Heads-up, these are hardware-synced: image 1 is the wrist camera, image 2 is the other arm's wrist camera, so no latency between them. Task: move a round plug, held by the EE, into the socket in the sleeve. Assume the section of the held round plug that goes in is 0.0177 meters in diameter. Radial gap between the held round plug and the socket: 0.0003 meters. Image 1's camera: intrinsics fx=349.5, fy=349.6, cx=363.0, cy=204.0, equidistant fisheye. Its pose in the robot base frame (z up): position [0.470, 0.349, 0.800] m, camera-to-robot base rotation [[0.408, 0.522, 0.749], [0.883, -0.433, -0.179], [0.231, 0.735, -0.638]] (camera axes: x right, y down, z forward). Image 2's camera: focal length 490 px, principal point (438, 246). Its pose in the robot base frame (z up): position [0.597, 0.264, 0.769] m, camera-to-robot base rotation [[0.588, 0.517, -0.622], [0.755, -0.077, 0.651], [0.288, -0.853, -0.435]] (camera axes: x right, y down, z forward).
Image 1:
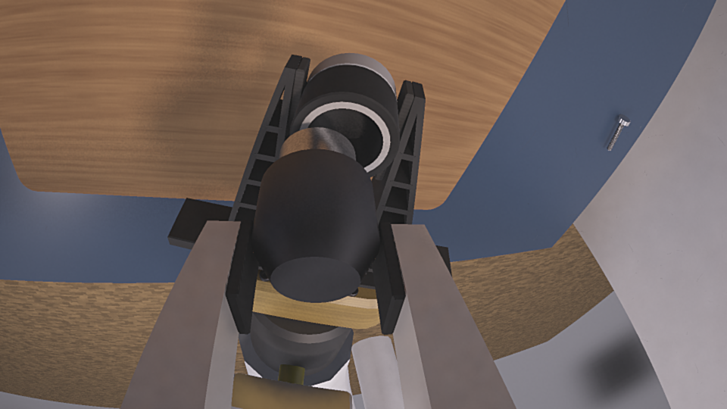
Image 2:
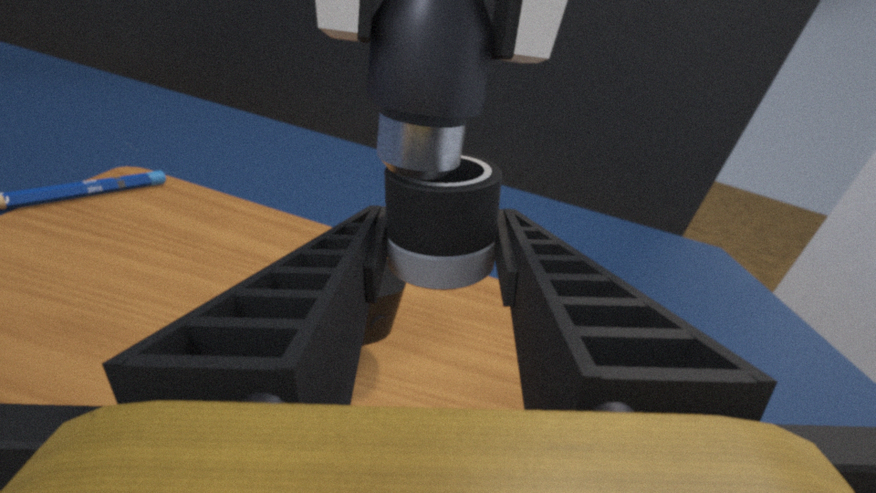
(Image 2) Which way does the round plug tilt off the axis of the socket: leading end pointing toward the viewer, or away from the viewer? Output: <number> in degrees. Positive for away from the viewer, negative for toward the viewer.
-0.9
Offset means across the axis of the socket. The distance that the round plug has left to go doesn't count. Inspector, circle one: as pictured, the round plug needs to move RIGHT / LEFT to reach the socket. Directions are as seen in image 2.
Right
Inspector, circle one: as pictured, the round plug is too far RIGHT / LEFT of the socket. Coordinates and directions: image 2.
Left
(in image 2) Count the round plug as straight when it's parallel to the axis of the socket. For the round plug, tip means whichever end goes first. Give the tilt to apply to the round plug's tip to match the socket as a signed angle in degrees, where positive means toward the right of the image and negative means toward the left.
+6.5°
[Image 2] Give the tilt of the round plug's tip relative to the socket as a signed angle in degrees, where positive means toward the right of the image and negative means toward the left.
-6.5°
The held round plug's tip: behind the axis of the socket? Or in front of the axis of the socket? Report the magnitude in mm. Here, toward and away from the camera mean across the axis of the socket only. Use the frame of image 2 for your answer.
3.6 mm in front
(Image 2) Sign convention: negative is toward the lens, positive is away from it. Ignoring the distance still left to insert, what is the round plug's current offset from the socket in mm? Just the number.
-3.6
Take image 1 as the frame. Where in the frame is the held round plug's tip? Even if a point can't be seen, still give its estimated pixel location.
(317, 151)
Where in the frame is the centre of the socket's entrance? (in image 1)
(344, 141)
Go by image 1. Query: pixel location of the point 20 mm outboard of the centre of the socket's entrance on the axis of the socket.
(336, 203)
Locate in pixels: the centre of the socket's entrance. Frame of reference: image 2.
(443, 168)
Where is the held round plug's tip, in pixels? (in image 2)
(417, 169)
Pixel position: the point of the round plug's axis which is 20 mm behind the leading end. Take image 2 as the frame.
(428, 71)
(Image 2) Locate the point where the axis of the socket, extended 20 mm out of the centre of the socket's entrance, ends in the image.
(445, 74)
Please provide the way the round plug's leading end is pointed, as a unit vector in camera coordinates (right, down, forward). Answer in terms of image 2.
[-0.13, 0.88, 0.45]
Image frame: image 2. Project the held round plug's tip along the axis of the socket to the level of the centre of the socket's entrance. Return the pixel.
(417, 174)
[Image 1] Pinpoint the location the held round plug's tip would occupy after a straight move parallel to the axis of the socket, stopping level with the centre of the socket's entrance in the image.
(318, 149)
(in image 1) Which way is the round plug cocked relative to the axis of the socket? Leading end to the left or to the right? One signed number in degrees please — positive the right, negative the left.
-6.5
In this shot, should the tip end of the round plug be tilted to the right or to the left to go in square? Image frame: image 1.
It should be tilted to the right.
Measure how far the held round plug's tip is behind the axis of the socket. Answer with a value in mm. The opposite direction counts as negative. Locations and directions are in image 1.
3.5
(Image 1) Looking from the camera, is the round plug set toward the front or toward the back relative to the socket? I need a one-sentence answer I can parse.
It is set toward the back.
